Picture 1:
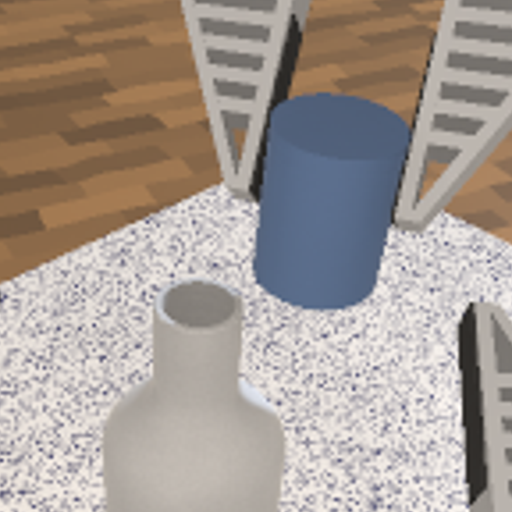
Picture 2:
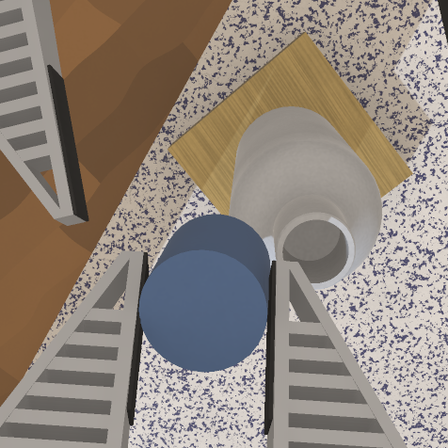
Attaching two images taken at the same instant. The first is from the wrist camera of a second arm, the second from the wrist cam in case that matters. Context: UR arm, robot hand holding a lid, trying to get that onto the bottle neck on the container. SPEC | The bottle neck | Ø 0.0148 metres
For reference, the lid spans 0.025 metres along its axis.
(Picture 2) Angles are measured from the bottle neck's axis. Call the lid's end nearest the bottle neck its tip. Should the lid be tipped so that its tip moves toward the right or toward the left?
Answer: Its tip should move toward the left.
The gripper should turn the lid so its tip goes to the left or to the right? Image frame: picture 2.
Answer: So the tip goes to the left.
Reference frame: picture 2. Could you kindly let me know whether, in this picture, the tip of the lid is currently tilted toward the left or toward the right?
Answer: The tip is tilted toward the right.
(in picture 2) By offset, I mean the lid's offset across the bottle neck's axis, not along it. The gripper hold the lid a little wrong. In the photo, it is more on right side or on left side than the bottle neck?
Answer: Left side
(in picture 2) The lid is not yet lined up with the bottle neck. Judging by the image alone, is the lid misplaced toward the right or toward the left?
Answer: Toward the left
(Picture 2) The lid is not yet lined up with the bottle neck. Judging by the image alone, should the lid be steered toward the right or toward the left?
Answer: Toward the right
